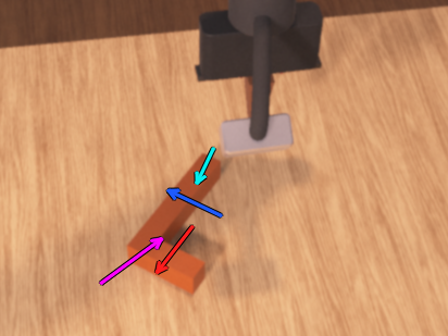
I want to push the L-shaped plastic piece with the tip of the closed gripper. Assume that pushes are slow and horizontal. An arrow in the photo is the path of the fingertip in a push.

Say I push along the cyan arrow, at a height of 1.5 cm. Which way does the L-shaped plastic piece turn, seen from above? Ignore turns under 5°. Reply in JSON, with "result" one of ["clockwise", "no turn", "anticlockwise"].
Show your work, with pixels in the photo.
The push goes from (213, 148) to (197, 182).
In the photo, it goes mostly down.
The center of mass is at (175, 225).
The push's line passes through the center of mass.
Pushing down, through the center of mass, slides it with almost no turn.
Answer: {"result": "no turn"}
